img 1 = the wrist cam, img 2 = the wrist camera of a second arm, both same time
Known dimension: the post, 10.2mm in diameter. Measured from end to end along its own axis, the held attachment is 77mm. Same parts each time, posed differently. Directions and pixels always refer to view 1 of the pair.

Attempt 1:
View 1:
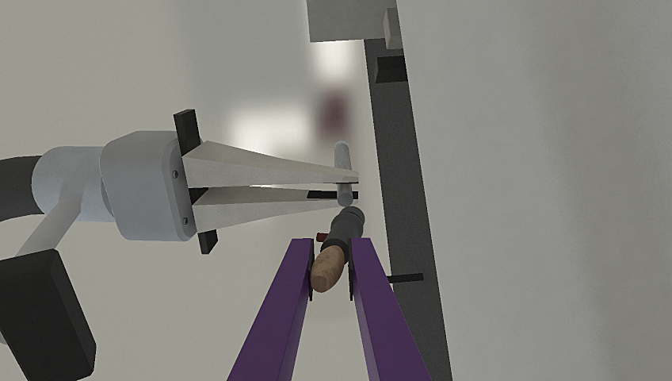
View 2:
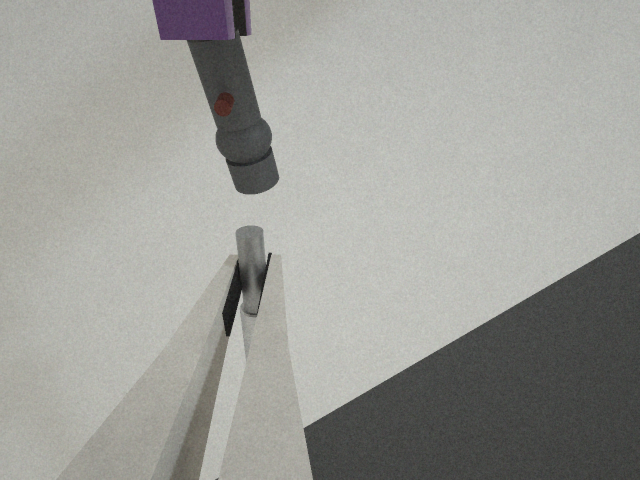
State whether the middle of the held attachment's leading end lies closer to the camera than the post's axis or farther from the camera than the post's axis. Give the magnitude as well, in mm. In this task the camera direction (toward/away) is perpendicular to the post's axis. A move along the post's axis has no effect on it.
4.1 mm farther
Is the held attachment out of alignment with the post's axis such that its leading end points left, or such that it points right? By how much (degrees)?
11 degrees right
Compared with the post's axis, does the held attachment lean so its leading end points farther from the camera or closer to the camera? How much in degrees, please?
10 degrees farther
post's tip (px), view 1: x=345, y=199
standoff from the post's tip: 18.0 mm

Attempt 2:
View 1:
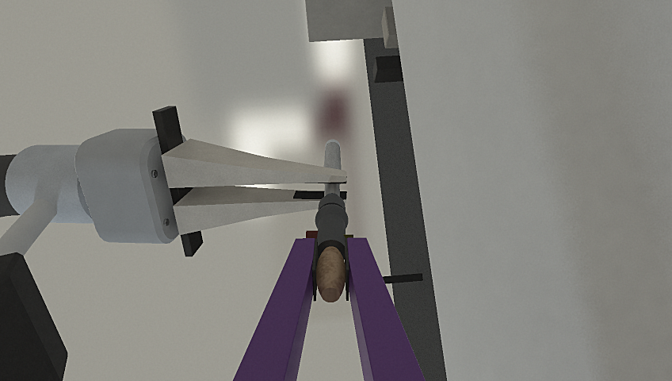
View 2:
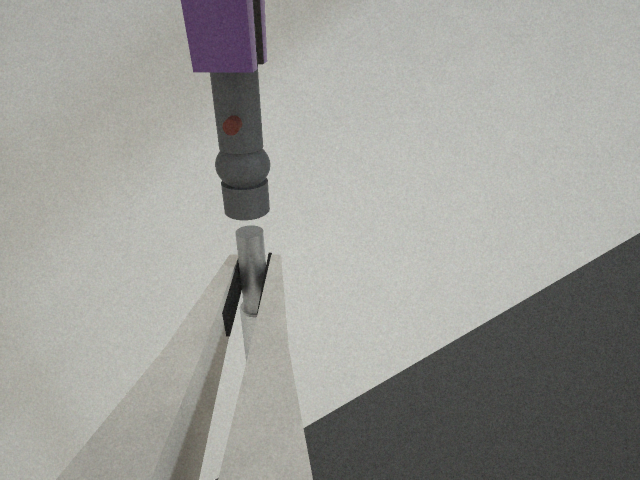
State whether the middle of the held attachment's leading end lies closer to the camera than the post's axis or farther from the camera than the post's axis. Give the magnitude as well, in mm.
0.0 mm
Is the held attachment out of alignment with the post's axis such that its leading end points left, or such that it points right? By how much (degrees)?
0 degrees
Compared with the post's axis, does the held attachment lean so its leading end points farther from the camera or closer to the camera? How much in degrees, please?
0 degrees
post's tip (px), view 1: x=331, y=200
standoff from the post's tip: 8.3 mm

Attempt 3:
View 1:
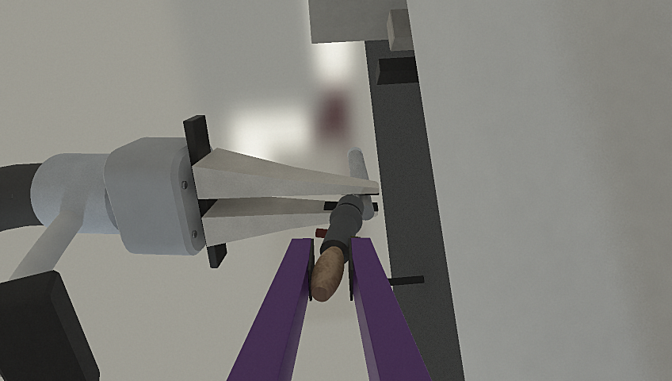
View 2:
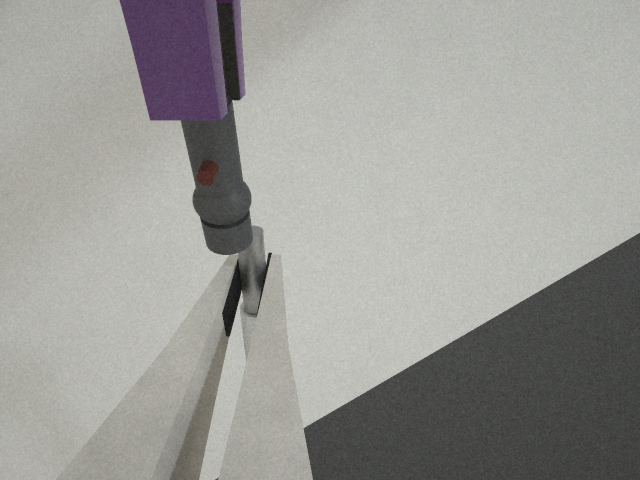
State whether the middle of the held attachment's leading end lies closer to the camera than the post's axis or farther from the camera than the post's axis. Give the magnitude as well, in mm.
6.5 mm closer
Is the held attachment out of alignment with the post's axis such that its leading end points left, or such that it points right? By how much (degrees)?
11 degrees right
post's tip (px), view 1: x=366, y=213
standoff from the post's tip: 1.7 mm

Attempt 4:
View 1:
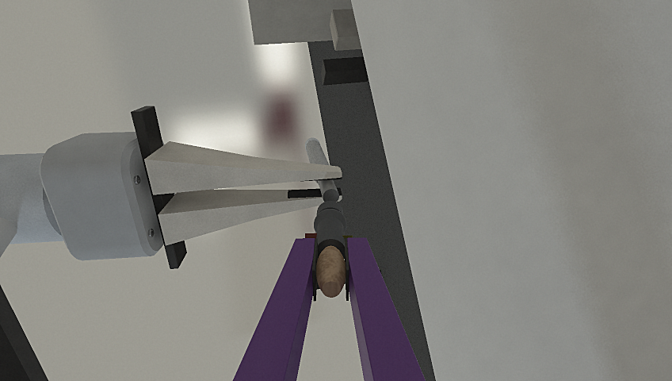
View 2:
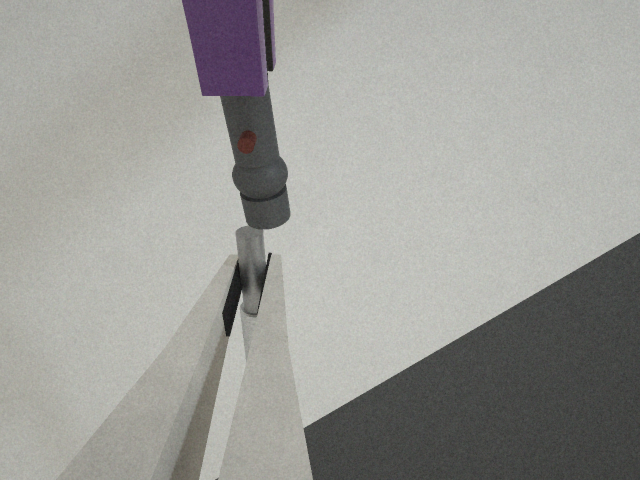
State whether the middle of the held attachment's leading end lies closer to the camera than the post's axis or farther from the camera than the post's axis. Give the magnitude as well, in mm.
6.8 mm farther
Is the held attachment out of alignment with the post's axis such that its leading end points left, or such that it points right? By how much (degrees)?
6 degrees right
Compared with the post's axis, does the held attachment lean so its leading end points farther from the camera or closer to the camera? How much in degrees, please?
7 degrees farther
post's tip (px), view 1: x=331, y=196
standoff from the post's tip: 6.7 mm

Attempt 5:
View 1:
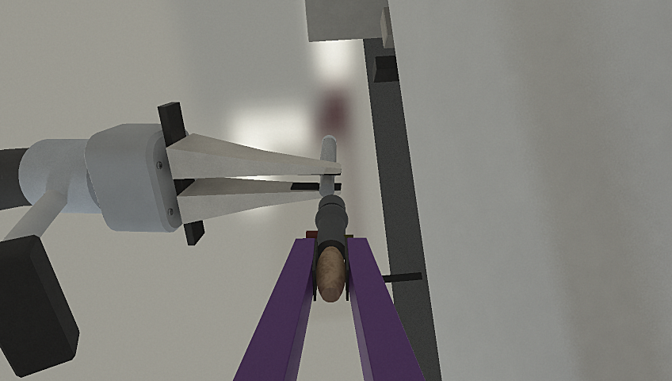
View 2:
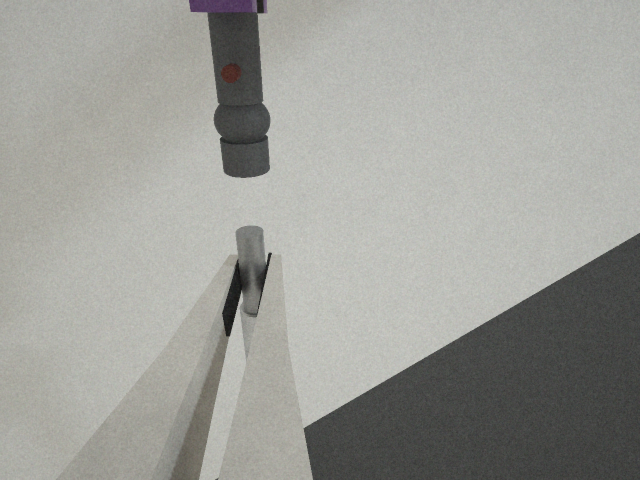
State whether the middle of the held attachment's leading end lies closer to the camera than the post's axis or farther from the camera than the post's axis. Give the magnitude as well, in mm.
0.3 mm farther
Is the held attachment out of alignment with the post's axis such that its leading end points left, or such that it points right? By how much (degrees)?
0 degrees
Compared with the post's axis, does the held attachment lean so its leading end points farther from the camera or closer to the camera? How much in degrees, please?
0 degrees
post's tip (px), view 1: x=326, y=190
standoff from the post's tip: 22.3 mm
